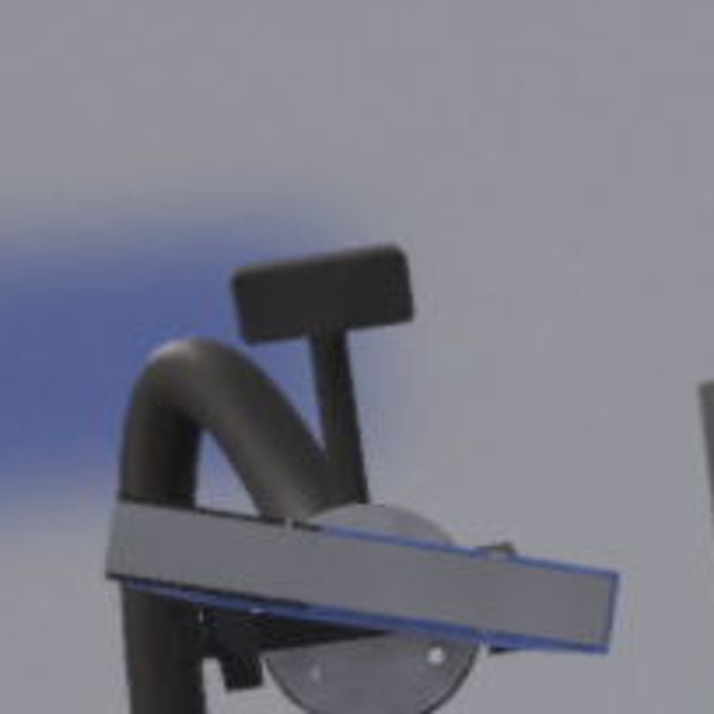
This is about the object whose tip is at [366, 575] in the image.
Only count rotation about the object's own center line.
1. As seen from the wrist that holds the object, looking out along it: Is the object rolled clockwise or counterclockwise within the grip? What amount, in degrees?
16.4 degrees counterclockwise
